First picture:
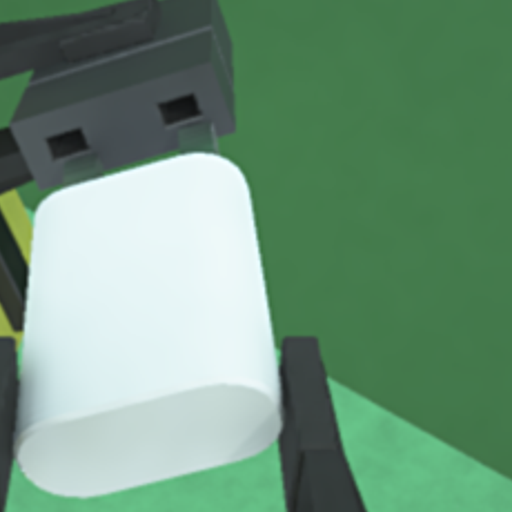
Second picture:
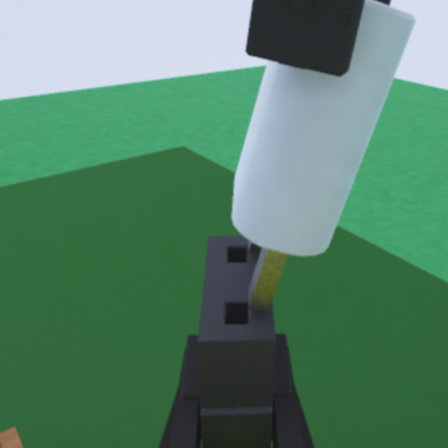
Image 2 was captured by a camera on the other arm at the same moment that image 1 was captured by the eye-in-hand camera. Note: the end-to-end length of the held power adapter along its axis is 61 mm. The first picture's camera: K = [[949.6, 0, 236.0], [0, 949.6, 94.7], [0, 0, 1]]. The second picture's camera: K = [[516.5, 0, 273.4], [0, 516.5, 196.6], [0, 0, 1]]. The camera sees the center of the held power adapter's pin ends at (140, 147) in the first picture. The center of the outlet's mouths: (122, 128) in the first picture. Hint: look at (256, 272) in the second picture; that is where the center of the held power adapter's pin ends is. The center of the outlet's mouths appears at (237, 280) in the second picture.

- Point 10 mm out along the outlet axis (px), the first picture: (117, 152)
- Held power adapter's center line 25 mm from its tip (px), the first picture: (143, 245)
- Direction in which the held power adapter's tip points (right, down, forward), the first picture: [-0.10, -0.60, 0.79]
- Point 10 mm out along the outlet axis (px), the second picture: (237, 241)
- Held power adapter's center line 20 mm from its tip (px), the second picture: (282, 195)
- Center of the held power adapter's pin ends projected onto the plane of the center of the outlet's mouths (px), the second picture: (256, 275)
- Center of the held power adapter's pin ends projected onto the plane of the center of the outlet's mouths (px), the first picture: (140, 145)
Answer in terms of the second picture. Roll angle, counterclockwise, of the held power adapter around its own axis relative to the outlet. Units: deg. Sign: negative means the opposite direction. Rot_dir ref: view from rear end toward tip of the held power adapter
-1
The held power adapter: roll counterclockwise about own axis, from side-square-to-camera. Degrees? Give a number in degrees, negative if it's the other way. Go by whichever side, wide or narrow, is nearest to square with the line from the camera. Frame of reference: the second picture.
11
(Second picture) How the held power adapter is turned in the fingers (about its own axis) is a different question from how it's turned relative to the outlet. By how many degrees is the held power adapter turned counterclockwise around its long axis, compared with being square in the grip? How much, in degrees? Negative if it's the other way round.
20
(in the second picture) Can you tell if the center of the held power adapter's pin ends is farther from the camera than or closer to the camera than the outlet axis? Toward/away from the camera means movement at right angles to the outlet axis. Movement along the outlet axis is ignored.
Farther
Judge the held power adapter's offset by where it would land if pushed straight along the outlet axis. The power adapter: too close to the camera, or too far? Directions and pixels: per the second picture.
Too far
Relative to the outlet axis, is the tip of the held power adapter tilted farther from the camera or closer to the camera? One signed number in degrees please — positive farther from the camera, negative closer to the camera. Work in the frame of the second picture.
-1
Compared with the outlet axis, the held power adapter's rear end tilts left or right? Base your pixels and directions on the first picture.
Right
